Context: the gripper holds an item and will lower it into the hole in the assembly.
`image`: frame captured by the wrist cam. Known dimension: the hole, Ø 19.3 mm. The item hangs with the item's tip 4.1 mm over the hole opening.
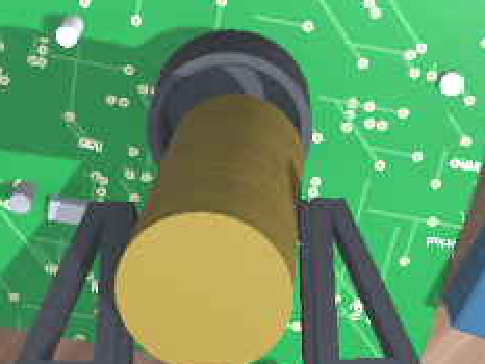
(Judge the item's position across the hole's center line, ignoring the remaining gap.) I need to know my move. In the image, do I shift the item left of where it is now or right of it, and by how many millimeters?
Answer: Left of it, 1.3 mm

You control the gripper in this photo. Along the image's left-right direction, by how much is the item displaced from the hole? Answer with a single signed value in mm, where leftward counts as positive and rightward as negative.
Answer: -1.3 mm

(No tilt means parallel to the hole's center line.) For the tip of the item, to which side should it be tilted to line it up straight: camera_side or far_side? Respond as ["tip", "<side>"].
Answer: ["tip", "camera_side"]

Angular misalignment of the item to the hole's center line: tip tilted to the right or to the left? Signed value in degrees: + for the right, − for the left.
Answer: 3

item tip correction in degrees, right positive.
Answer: -3

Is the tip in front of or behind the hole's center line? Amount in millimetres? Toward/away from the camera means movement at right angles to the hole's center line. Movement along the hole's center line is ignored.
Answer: behind, 2.1 mm
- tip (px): [236, 158]
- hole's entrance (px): [229, 132]
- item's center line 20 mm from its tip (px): [222, 215]
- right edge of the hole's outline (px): [297, 137]
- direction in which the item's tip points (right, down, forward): [0.10, -0.37, 0.92]
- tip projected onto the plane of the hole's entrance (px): [237, 146]
